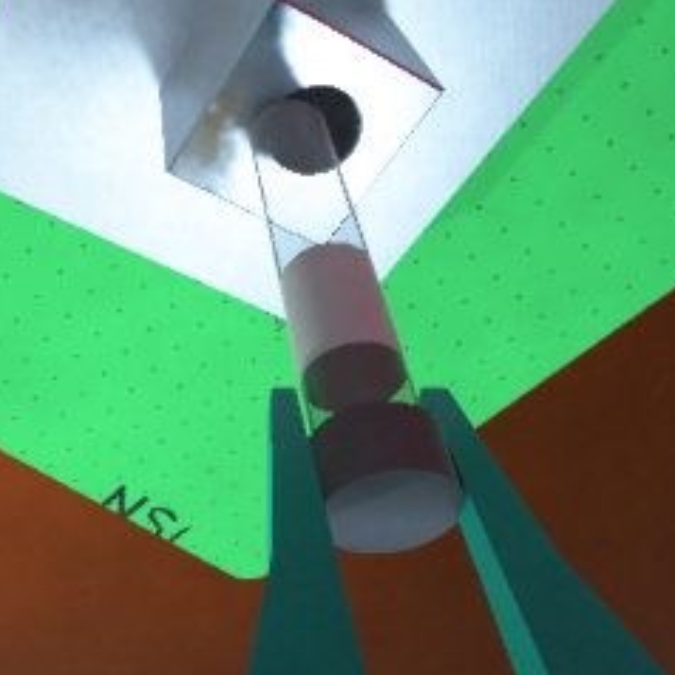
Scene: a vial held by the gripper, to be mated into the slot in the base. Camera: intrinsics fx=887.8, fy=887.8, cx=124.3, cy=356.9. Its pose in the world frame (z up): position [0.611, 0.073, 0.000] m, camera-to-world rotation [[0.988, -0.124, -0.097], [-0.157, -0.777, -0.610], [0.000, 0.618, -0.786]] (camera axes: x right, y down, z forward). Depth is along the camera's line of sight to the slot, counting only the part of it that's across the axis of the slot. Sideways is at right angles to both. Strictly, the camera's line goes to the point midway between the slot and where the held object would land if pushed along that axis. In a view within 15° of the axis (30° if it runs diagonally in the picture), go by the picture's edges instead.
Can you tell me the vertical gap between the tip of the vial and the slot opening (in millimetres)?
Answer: 1.1

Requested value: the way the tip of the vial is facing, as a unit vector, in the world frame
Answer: [0.00, 0.12, -0.99]

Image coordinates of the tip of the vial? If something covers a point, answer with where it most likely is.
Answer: (287, 133)

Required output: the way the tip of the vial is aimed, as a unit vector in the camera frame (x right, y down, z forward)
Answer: [-0.02, -0.71, 0.71]

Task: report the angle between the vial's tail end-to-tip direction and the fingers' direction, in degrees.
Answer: 7.4

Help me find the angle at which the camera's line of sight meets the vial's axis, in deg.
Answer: 32.7

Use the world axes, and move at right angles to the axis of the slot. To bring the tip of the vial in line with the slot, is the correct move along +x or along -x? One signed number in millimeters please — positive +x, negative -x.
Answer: +6.1

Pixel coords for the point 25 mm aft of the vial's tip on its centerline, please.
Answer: (305, 200)

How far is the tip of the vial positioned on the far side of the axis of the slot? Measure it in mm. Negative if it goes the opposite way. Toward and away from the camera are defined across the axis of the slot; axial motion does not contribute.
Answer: -2.7

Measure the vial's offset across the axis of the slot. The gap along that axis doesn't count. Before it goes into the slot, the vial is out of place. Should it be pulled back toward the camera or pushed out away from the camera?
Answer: Pushed out

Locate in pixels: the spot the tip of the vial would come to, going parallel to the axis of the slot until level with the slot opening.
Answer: (286, 130)

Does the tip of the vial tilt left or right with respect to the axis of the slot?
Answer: right

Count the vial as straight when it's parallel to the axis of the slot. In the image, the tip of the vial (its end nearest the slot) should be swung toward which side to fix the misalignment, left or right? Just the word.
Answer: left

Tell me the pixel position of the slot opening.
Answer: (314, 131)

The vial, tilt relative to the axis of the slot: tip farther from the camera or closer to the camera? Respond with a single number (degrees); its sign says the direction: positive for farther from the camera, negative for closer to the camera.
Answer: -6.7

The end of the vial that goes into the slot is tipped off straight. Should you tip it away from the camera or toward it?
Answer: away

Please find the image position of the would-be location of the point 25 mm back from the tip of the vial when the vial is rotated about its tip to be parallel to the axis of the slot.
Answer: (305, 186)

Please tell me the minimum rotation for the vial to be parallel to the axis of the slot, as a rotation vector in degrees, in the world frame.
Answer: [-7, 0, 0]

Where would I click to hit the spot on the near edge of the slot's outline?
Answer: (300, 91)

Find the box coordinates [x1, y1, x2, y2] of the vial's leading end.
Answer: [252, 101, 321, 162]

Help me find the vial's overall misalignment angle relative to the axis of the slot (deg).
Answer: 7.0
